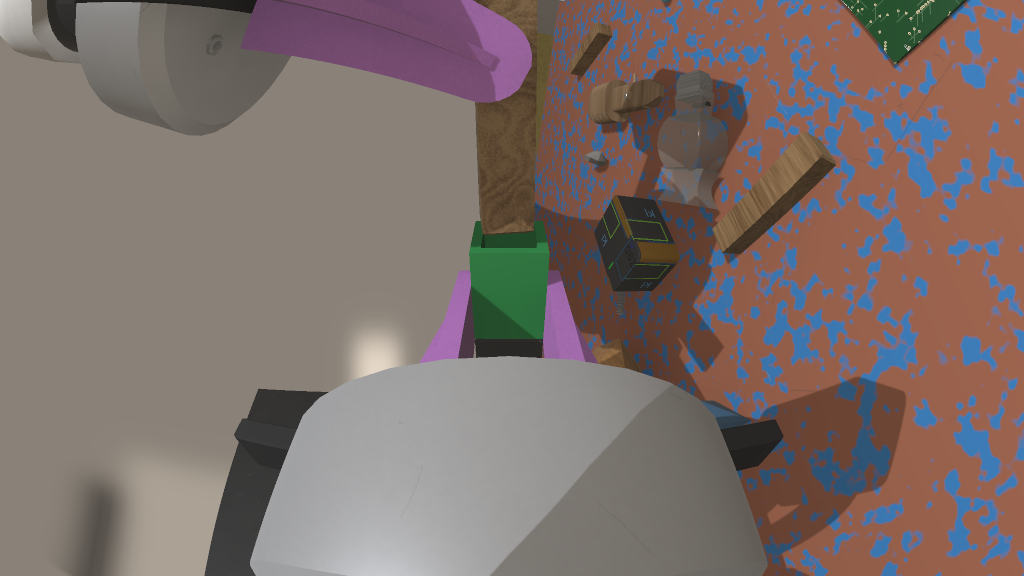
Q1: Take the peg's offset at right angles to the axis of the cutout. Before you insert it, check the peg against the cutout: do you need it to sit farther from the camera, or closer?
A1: Farther
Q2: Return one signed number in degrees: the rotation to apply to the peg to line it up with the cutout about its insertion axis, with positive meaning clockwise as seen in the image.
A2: 7
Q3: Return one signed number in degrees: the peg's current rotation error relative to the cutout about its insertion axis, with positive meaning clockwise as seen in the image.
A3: -7
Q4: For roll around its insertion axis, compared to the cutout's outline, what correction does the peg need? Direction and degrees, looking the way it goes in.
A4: Clockwise 7°
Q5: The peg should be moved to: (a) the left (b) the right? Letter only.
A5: b
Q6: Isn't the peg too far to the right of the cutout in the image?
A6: No
